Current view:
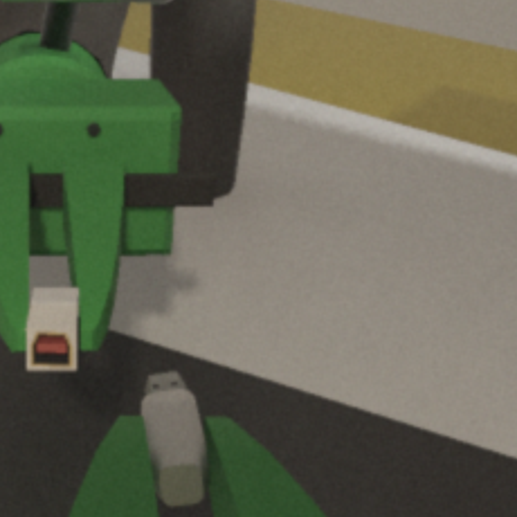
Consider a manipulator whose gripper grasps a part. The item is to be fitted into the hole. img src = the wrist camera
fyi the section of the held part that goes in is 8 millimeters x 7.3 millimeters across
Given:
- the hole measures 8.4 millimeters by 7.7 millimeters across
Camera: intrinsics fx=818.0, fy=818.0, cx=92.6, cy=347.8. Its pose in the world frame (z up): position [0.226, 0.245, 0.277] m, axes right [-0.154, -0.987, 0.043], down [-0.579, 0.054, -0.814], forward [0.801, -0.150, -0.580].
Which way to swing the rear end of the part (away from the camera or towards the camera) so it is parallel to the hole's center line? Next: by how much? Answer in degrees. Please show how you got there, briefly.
If it were straight, the part would be seen about 31° from end-on
It's seen about 26° from end-on
Its rear end leans 31 - 26 = 5° towards the camera, so its tip points away from the camera
Final answer: away, 5°
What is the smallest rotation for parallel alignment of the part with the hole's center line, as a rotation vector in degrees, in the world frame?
[-1, -5, 0]
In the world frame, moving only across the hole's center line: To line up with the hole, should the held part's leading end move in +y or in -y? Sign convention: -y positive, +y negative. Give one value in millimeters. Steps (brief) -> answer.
Move right ≈ -24.1 mm, along [-0.16, -0.99, 0.06]
Move away from the camera ≈ 1.3 mm, along [-0.14, -0.04, -0.99]
y: -24.1 × -0.99 + 1.3 × -0.04 = 23.8 mm
Final answer: -23.8
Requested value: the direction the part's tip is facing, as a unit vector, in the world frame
[0.96, -0.17, -0.23]
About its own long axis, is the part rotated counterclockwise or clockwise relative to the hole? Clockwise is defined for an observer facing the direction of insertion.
counterclockwise
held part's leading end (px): [165, 389]
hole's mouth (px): [51, 349]
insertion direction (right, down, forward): [0.01, -0.47, 0.88]
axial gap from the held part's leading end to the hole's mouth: 20.3 mm
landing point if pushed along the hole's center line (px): [158, 342]
